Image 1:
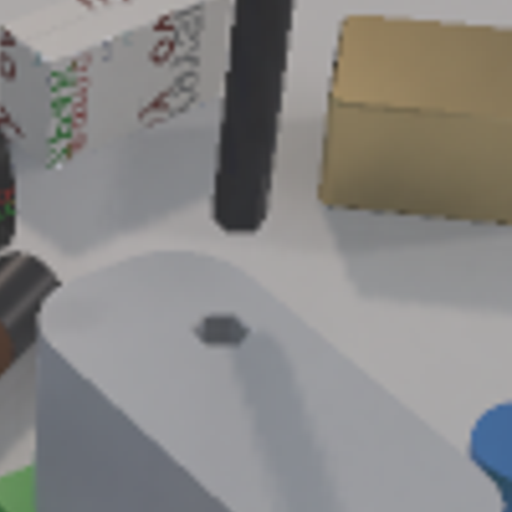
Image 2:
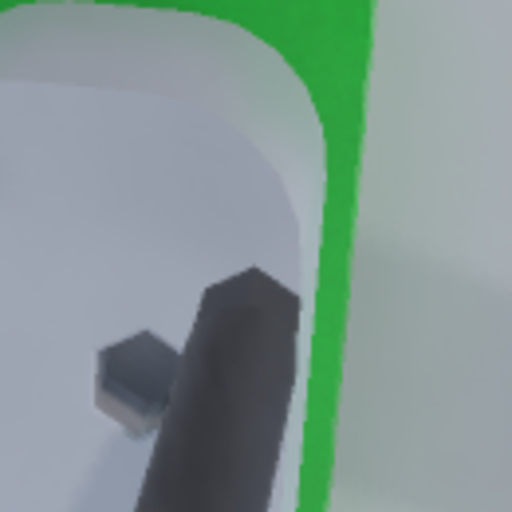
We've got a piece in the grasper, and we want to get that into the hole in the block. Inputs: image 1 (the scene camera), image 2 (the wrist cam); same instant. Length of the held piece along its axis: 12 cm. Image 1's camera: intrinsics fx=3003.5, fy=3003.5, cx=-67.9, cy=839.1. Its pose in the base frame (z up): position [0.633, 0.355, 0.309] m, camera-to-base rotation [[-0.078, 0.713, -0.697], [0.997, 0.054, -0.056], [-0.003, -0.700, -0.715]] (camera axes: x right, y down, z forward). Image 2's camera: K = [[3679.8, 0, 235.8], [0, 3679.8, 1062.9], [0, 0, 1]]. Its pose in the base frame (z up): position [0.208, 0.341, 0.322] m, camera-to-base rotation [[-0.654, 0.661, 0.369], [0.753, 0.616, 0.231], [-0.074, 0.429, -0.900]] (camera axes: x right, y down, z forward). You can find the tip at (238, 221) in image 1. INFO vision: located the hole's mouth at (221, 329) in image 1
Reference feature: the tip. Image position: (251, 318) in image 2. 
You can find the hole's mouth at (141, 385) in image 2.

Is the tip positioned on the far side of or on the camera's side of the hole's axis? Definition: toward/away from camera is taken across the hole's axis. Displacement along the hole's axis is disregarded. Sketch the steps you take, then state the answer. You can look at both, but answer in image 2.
Image 2: tip at (251, 318), hole at (141, 385)
Image 1: tip at (238, 221), hole at (221, 329)
Let g be the gap along the axis, d the offset away from image 2's camera, and s the offset to the right in image 2
s ≈ 6.0 mm
In image 2 it looks -7.1 mm out along the axis: 0.28 g + 0.96 d - 0.04 s = -7.1
In image 1 it looks 15.3 mm out along the axis: 0.81 g - 0.53 d + 0.25 s = 15.3
Solving: g = 10.4 mm, d = -10.2 mm
So: camera's side
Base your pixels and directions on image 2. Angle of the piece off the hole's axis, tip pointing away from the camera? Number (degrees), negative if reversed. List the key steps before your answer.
Tip at (251, 318)
30 mm back along its center line: (216, 455)
If it were straight, that would be at (218, 435)
The difference has a component of 19.8 px away from the camera
At about 15.26 px/mm, that's 19.8 / 15.26 = 1.3 mm
Its tail end leans asin(1.3 / 30) = 2° that way, so its tip points towards the camera
So: -2
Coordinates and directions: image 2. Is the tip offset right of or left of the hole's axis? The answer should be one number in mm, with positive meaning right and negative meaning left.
6.0
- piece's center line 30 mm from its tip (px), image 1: (259, 37)
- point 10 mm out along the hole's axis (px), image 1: (226, 270)
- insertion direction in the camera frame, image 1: [0.00, 0.70, 0.71]
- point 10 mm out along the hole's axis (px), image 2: (128, 421)
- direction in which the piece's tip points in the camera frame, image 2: [0.08, -0.47, 0.88]
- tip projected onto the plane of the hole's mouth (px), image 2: (261, 283)
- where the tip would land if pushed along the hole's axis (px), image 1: (233, 282)
